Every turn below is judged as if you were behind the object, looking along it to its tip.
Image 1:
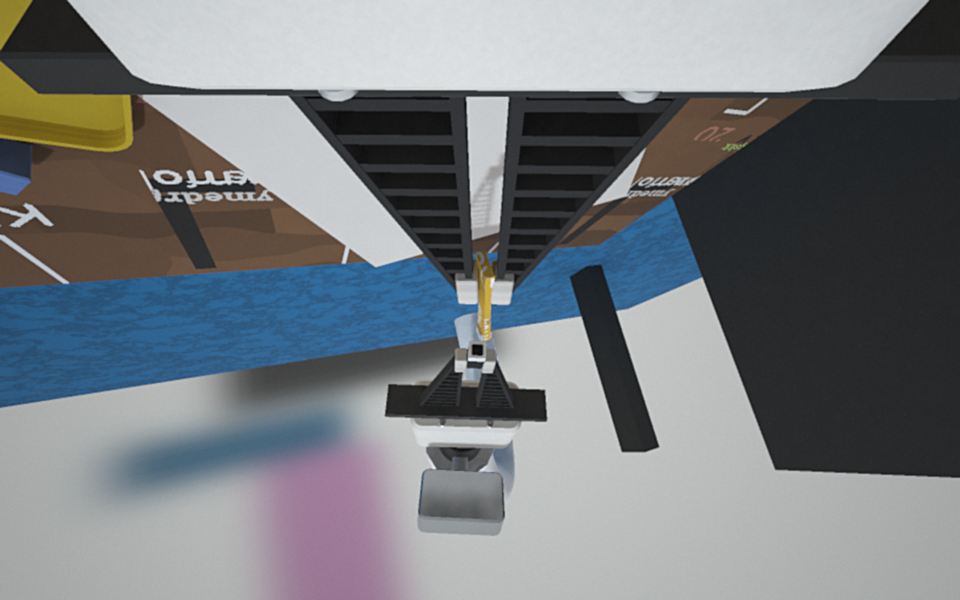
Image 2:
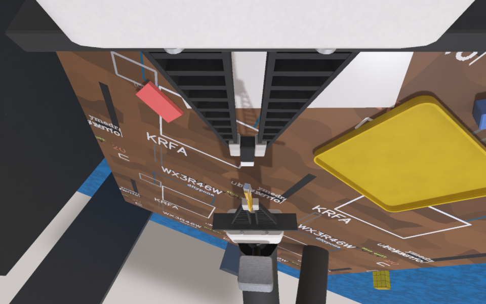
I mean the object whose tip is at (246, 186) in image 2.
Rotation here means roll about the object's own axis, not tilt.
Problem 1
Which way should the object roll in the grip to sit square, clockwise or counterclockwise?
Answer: Clockwise
